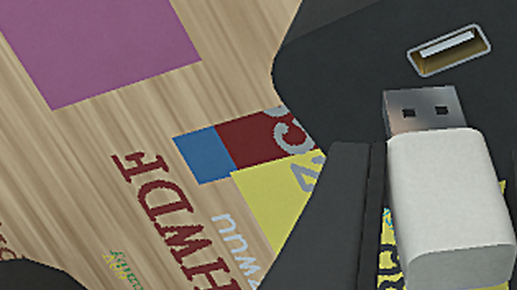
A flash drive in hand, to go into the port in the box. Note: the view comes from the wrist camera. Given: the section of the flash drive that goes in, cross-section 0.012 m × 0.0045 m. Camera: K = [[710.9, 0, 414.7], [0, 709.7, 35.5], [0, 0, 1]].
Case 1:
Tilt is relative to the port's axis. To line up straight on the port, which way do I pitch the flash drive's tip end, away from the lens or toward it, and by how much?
Away from the lens, 5°

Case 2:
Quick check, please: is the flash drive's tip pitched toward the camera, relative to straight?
Yes

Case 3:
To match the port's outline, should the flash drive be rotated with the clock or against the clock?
against

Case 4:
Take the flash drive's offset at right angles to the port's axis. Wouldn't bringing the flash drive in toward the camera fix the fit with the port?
Yes

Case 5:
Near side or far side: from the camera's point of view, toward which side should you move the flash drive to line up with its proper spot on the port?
Near side

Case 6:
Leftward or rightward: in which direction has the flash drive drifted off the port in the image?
Leftward

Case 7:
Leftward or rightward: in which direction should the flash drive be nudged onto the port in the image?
Rightward

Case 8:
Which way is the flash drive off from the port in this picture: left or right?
left

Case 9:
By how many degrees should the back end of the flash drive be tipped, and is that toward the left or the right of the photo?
17°, toward the left.
